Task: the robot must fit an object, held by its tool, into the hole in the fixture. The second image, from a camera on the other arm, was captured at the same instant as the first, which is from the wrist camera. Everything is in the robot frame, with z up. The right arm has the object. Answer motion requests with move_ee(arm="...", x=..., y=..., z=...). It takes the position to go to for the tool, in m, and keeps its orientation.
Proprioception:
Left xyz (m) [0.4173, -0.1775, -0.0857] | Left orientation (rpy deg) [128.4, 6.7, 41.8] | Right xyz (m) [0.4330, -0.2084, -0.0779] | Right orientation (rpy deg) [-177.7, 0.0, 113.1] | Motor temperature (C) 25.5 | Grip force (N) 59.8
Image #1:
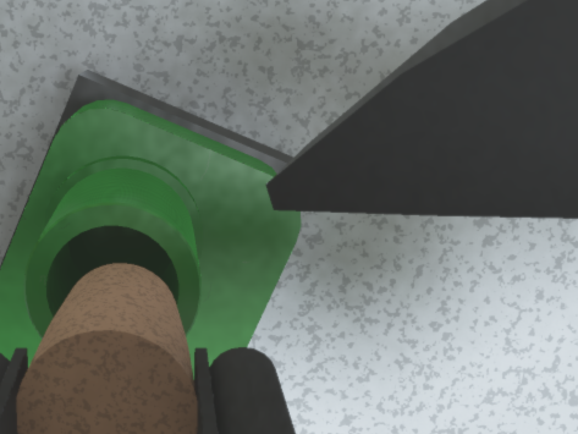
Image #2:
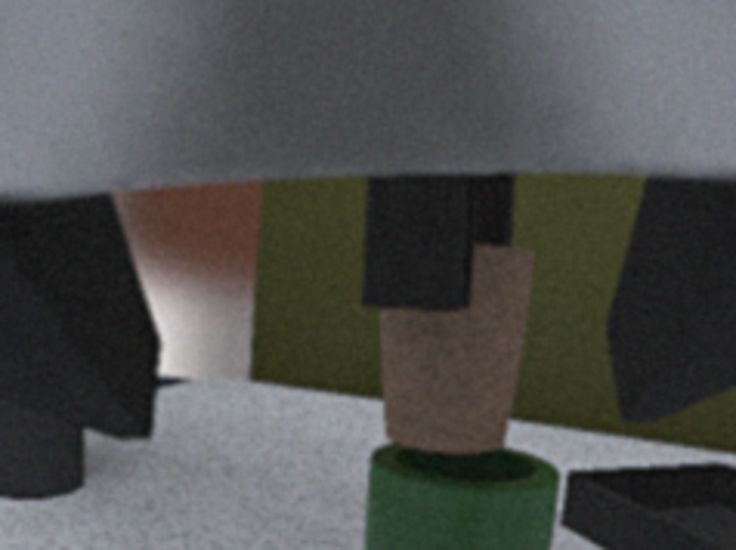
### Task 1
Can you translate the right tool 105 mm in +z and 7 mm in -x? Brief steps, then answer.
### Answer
Now at [0.4330, -0.2084, -0.0779]
Move by [-0.0070, 0.0000, 0.1050]
x: 0.4330 - 0.0070 = 0.4260
y: -0.2084 + 0.0000 = -0.2084
z: -0.0779 + 0.1050 = 0.0271
Answer: move_ee(arm="right", x=0.4260, y=-0.2084, z=0.0271)
